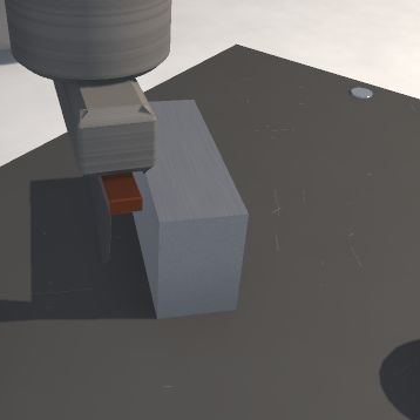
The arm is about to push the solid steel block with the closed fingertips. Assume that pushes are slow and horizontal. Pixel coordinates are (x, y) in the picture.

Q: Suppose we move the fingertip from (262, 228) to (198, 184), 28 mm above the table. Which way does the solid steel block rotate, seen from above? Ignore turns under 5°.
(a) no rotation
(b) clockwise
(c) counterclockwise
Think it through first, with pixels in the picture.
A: In the picture, it goes mostly left.
The center of mass is at (177, 199). Projected to the push's height, it's at (176, 204).
The push's line passes above the center of mass.
Pushing left, above the center of mass, turns it counterclockwise.
Answer: c
